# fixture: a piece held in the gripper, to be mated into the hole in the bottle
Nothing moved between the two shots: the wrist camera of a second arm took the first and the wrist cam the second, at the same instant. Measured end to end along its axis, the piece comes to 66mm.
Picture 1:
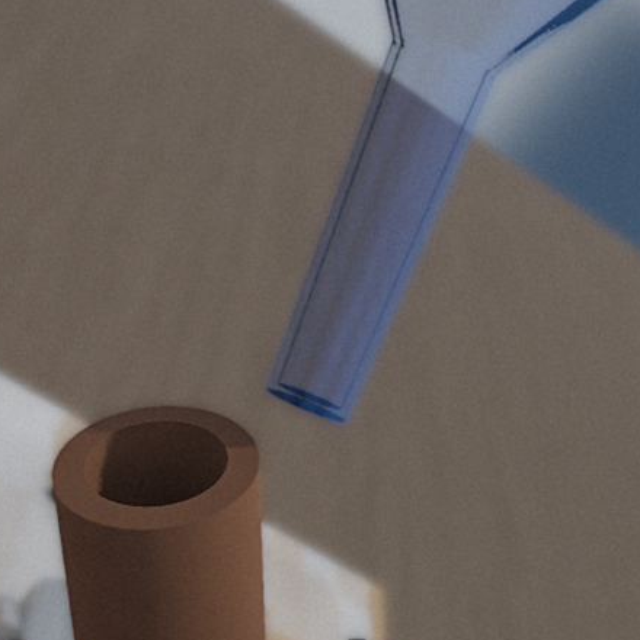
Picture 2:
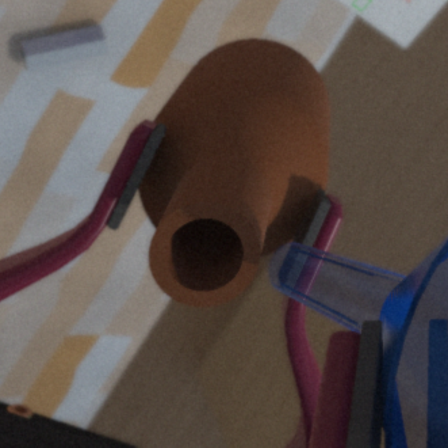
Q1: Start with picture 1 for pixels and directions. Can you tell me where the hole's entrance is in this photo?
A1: (156, 461)

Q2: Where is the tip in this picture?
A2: (305, 405)

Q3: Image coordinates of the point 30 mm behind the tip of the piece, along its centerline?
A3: (440, 66)

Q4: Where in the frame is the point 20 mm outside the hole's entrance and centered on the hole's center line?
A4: (136, 227)

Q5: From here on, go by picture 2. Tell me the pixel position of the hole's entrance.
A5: (204, 255)

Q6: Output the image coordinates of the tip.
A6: (289, 267)

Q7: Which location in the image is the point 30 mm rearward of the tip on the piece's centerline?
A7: (405, 315)

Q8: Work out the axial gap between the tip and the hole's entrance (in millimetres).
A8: 2.1 mm

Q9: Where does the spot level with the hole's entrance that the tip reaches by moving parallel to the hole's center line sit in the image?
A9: (290, 261)

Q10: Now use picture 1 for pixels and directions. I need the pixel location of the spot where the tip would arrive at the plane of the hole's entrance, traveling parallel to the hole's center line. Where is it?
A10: (305, 426)

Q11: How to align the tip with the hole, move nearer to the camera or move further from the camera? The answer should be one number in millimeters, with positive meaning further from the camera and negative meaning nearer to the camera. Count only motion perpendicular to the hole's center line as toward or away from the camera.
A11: -3.8

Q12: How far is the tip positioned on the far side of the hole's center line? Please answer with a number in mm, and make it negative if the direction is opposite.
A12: 3.8

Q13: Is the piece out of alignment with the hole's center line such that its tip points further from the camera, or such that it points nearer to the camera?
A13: nearer

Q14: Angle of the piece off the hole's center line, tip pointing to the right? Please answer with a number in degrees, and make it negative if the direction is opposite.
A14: -24.3

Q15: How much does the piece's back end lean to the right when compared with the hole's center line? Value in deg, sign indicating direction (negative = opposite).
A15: 24.3

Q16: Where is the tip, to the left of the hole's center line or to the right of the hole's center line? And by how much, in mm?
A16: right, 12.3 mm

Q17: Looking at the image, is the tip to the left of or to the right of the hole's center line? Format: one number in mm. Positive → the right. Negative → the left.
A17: 12.3

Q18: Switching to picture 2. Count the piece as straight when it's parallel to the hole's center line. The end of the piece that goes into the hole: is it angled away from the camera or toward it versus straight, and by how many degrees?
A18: Away from the camera, 17.0°

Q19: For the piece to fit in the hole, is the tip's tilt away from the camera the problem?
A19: Yes
